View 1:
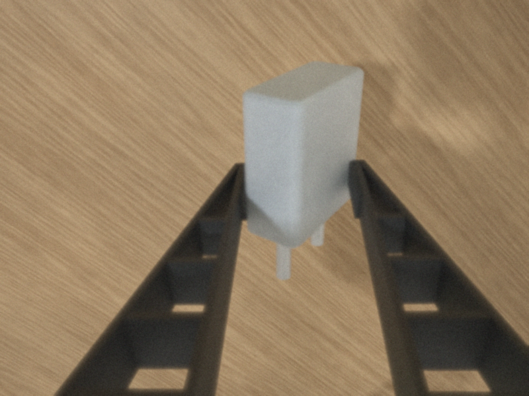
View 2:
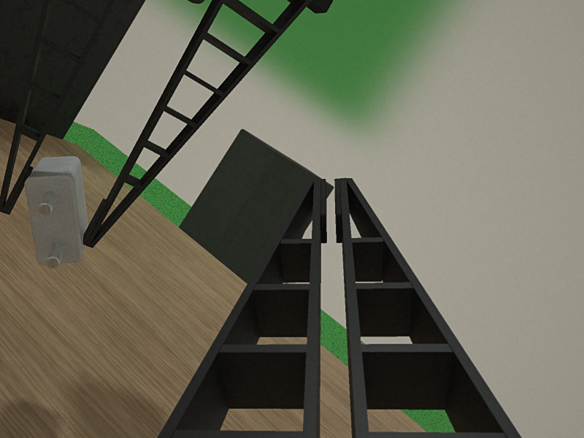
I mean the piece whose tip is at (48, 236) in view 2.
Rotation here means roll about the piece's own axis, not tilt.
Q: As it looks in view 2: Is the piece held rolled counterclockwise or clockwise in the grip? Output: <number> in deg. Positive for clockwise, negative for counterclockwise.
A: -31

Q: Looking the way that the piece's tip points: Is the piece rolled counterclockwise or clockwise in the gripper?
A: clockwise

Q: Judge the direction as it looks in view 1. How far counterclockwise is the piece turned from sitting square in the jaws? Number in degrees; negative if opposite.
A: -31
